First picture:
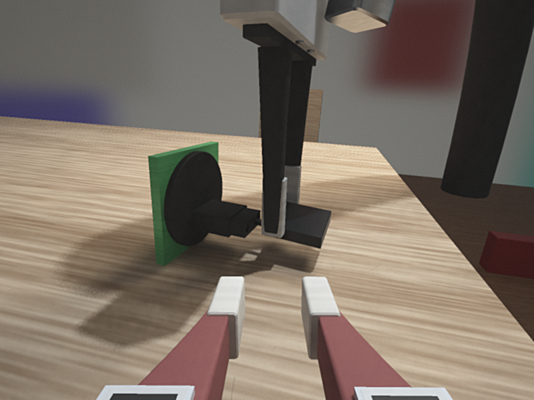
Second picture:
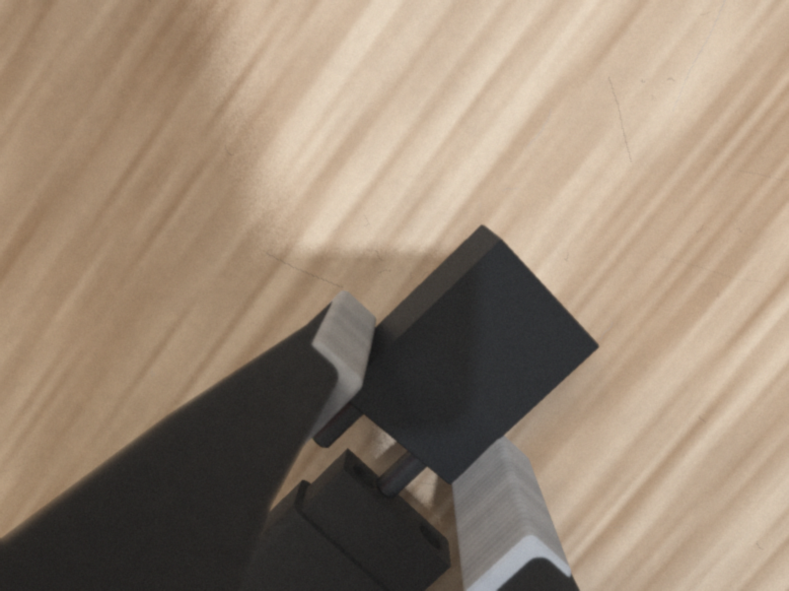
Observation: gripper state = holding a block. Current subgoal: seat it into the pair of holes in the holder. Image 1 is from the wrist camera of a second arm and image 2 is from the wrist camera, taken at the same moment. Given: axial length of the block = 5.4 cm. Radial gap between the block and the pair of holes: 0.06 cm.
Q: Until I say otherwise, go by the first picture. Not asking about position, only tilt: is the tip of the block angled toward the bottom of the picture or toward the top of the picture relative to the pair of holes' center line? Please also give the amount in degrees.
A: Up, 2°
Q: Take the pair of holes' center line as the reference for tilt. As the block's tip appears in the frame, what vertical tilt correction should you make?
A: Tip tilted down
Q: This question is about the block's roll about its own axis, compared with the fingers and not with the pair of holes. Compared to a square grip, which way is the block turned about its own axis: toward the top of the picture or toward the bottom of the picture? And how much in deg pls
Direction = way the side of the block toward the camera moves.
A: Down, 17°
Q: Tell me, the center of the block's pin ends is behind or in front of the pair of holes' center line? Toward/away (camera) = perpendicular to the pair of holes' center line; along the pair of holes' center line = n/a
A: Behind
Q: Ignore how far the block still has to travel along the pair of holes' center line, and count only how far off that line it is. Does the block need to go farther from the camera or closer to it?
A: Closer to the camera, by 11.7 mm.
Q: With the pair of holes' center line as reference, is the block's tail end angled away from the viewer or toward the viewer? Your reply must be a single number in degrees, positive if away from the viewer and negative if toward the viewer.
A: 0
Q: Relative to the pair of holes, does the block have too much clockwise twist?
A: No.
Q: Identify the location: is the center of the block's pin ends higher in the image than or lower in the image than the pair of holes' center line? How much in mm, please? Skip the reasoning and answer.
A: Higher, 8.5 mm
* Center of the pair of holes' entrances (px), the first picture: (252, 223)
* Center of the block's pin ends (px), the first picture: (260, 214)
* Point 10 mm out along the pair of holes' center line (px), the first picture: (264, 225)
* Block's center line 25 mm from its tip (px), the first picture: (289, 220)
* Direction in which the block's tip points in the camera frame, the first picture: [-0.93, -0.19, 0.32]
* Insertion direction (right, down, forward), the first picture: [-0.94, -0.16, 0.31]
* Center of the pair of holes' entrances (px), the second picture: (398, 506)
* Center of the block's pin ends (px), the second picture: (351, 466)
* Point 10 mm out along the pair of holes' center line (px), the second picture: (430, 474)
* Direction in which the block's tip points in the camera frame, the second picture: [-0.71, 0.69, 0.10]
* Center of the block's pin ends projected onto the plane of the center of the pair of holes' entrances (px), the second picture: (349, 467)
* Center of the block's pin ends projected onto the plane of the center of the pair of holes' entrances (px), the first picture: (259, 213)
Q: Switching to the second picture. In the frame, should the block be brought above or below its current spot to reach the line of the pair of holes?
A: Below
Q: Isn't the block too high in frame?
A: Yes
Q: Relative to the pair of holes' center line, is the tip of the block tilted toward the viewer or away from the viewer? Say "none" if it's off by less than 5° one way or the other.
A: none
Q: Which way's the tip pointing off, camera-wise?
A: Toward the camera.
